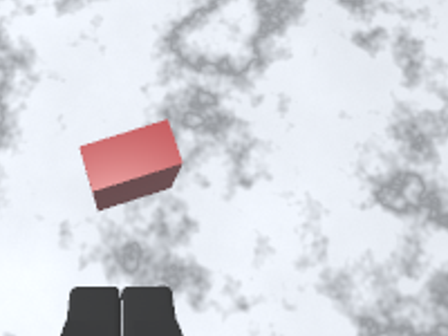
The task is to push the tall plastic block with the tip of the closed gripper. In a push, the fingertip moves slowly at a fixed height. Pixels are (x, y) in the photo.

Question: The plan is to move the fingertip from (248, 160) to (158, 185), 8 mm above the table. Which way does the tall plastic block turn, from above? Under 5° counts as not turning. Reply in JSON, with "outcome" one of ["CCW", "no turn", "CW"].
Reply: {"outcome": "CW"}
